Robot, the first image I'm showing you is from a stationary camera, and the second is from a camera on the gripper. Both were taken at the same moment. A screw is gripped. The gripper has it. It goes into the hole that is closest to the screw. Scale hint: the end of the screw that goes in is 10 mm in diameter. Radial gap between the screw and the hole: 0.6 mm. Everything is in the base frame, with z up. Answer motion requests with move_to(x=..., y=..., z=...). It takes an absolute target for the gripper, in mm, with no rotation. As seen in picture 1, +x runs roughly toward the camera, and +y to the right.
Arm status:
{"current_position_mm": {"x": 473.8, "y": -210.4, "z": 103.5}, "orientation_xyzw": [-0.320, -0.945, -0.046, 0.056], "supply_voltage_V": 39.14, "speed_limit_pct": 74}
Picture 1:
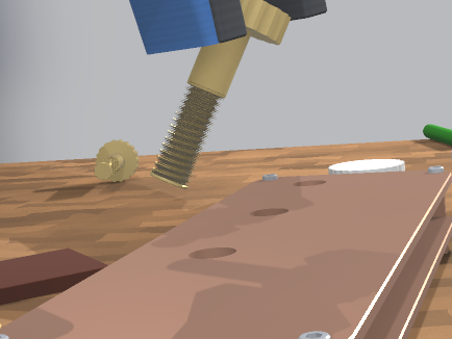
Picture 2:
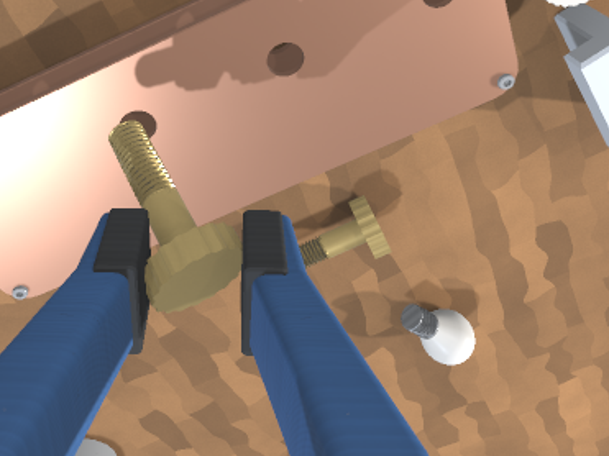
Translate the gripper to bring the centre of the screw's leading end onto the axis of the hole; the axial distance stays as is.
move_to(x=477.3, y=-201.2, z=103.5)
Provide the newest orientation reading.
[-0.320, -0.945, -0.046, 0.056]
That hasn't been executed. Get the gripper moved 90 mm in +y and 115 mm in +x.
move_to(x=588.8, y=-120.4, z=103.5)
